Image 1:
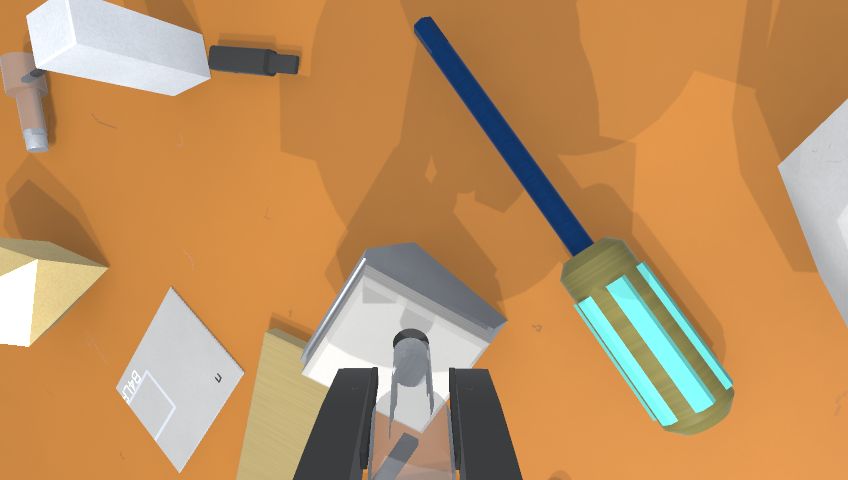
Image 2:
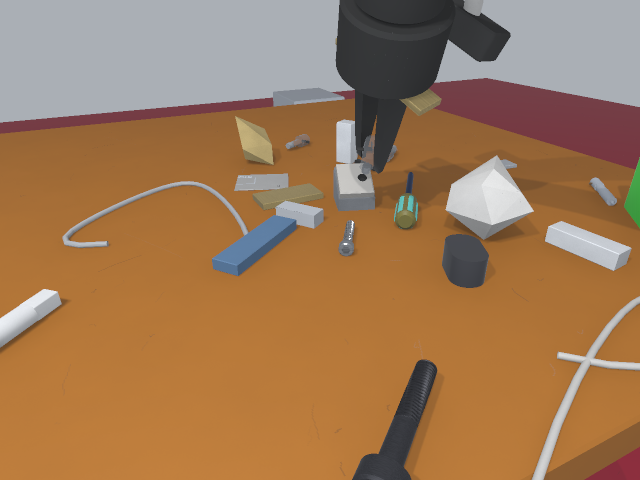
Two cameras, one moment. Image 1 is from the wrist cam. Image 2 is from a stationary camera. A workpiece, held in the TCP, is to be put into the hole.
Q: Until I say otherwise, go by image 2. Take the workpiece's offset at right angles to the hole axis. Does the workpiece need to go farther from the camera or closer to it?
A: Closer to the camera, by 2 mm.
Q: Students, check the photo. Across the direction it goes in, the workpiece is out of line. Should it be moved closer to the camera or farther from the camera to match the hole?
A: Closer
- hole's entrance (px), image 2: (362, 177)
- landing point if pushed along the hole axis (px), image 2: (364, 176)
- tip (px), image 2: (365, 171)
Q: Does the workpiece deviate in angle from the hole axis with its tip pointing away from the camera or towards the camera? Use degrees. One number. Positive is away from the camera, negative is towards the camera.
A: -1
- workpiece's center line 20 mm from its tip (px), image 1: (411, 400)
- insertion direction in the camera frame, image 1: [0.00, -0.36, 0.93]
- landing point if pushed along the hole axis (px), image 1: (411, 335)
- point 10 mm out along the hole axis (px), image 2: (363, 171)
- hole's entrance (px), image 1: (410, 344)
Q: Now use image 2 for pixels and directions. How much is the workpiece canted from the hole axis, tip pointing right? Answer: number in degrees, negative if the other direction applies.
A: -3
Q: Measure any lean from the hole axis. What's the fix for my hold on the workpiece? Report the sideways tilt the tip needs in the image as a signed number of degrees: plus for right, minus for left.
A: 3°
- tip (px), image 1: (410, 351)
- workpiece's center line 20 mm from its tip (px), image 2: (369, 157)
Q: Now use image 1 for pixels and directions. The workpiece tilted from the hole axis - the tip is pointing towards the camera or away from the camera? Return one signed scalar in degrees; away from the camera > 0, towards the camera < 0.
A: 3
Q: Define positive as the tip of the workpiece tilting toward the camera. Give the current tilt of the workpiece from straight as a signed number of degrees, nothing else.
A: -3
